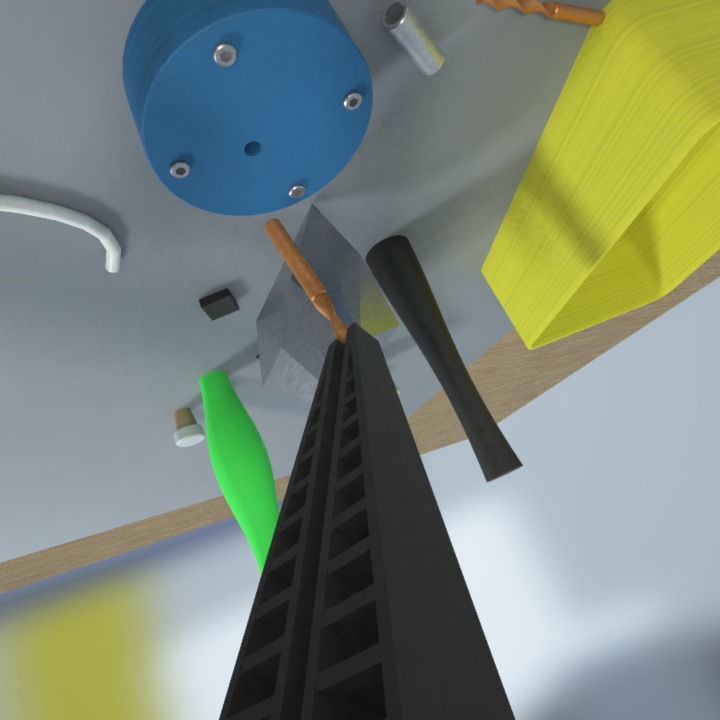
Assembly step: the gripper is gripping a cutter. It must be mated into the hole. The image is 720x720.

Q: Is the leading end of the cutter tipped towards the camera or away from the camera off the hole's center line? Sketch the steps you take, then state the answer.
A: If it were straight, the cutter would be seen about 52° from end-on
It's seen about 57° from end-on
Its back end leans 57 - 52 = 5° away from the camera, so its leading end points towards the camera
Final answer: Towards
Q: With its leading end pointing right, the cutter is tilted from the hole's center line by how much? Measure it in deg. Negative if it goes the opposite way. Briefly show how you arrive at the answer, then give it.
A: Leading end at (271, 223)
30 mm back along its center line: (321, 299)
If it were straight, that would be at (305, 302)
The difference has a component of 15.9 px right
At about 3.47 px/mm, that's 15.9 / 3.47 = 4.6 mm
Its back end leans asin(4.6 / 30) = 9° that way, so its leading end points left
Final answer: -9
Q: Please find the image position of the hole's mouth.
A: (253, 148)
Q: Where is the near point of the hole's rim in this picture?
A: (250, 142)
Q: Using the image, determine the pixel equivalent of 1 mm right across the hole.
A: 3.0
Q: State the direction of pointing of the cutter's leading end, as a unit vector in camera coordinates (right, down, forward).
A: [-0.53, -0.81, 0.26]
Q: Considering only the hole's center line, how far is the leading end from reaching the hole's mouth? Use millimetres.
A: 30.4 mm
